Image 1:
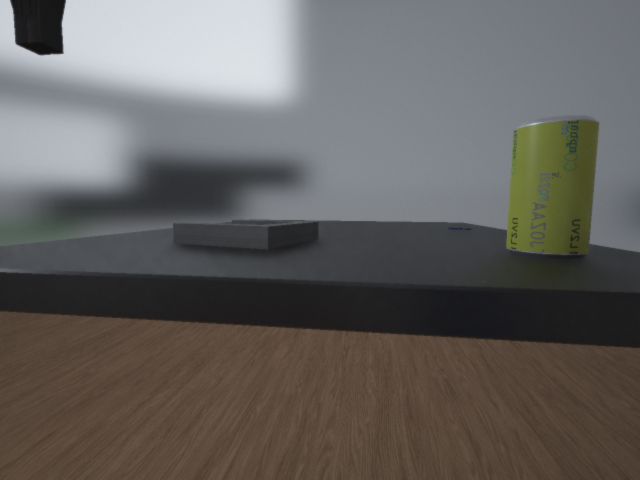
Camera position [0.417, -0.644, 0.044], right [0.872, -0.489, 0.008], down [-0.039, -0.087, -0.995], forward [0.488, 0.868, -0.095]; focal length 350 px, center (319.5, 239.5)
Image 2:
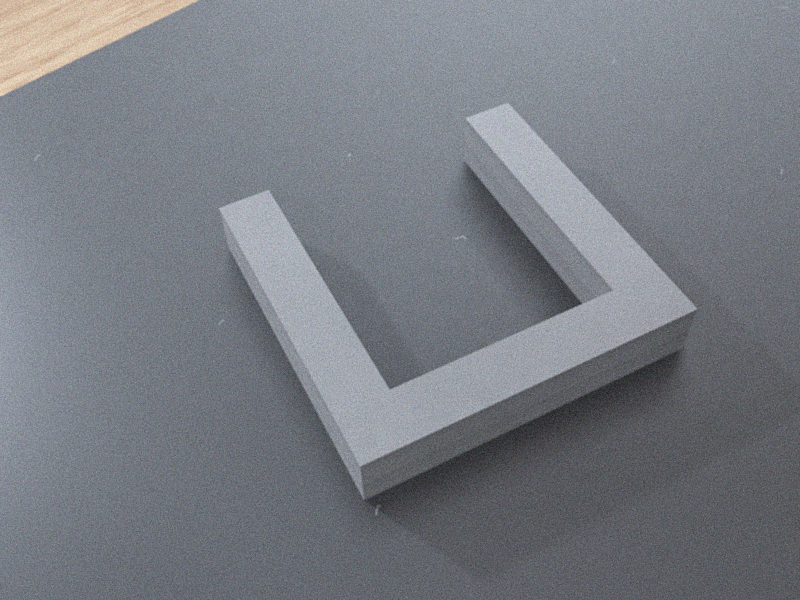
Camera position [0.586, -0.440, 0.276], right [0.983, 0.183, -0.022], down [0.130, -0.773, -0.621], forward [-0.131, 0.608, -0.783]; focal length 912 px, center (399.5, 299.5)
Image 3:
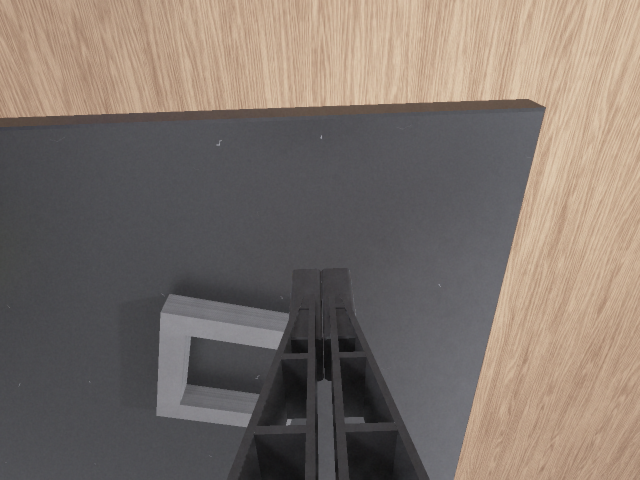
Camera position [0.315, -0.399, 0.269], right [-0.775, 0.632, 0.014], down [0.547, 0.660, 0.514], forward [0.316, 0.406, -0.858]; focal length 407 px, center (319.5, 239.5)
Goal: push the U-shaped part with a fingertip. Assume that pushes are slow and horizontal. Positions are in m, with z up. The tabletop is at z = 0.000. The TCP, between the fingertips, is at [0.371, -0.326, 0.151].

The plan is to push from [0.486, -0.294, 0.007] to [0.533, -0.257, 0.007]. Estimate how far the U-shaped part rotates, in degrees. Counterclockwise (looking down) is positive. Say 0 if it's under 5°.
0
